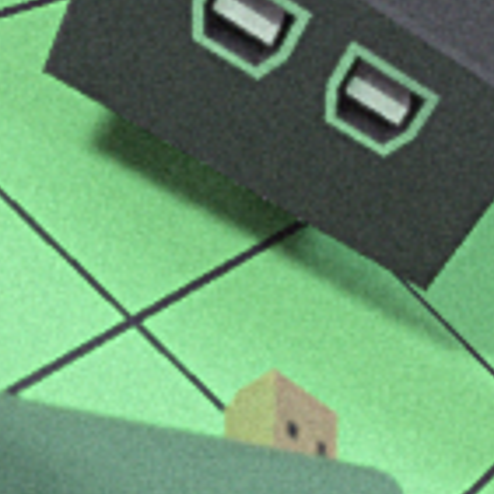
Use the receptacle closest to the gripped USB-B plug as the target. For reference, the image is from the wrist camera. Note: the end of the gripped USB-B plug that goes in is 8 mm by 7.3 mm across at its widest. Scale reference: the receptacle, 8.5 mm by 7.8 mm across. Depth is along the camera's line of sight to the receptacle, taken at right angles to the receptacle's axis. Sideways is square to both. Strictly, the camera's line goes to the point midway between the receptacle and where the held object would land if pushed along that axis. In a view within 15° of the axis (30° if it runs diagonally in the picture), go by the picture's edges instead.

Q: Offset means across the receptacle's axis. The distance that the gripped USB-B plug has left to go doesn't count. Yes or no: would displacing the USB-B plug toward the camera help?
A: Yes

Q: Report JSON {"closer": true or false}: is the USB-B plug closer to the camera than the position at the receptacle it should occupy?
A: {"closer": false}

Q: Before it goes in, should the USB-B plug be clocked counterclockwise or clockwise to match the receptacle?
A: counterclockwise

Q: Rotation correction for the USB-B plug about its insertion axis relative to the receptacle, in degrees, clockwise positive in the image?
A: -22

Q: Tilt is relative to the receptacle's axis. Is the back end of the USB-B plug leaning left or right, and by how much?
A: Right, 12°

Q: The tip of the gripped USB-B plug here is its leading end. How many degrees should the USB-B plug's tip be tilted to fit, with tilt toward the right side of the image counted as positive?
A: 12°

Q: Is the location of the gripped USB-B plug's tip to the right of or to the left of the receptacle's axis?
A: Left

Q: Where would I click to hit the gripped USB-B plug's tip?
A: (276, 406)

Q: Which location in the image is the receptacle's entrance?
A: (375, 104)

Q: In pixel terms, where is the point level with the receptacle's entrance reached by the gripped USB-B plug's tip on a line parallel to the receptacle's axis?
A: (360, 128)
